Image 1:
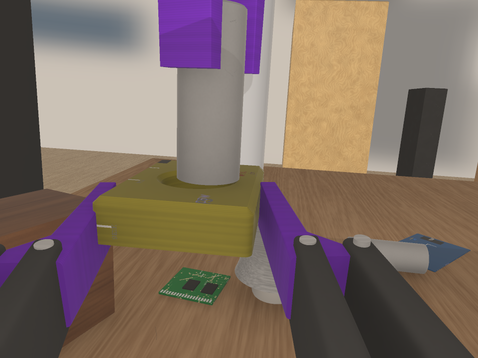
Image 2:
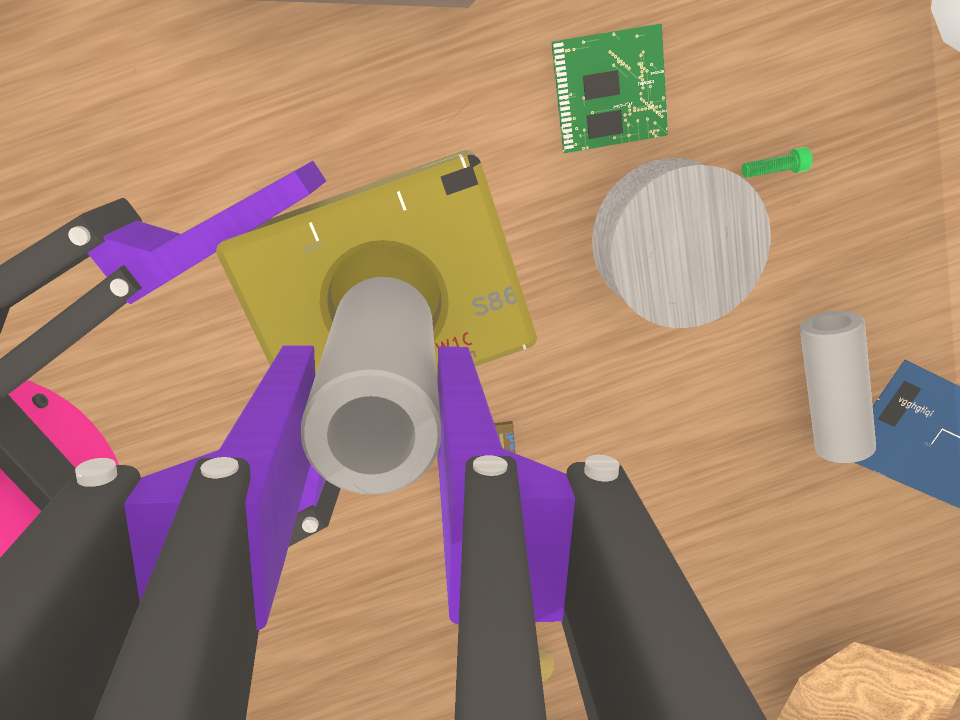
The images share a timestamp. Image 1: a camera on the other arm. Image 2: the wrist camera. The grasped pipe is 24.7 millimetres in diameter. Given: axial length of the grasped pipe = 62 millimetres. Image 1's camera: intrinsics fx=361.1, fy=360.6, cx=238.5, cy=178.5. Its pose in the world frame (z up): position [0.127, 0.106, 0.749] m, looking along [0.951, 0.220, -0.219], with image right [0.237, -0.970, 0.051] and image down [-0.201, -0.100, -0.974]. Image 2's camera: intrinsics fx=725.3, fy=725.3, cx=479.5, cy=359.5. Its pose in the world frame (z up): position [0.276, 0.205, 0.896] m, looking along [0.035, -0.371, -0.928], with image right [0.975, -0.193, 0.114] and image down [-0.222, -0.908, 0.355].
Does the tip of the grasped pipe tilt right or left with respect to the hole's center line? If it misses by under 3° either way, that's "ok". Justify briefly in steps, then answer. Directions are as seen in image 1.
Tip at (208, 176)
30 mm back along its center line: (210, 99)
If it were straight, that would be at (209, 99)
The difference has a component of 0.4 px right
At about 2.67 px/mm, that's 0.4 / 2.67 = 0.1 mm
Its tail end leans asin(0.1 / 30) = 0° that way
=> ok
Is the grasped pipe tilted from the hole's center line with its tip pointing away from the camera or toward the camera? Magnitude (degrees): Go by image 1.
0°
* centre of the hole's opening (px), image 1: (197, 178)
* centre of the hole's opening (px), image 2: (384, 303)
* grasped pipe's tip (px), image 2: (384, 323)
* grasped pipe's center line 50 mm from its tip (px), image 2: (374, 406)
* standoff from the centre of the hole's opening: 1.2 mm
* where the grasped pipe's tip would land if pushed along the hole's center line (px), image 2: (384, 322)
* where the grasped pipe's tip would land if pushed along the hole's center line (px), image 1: (208, 179)
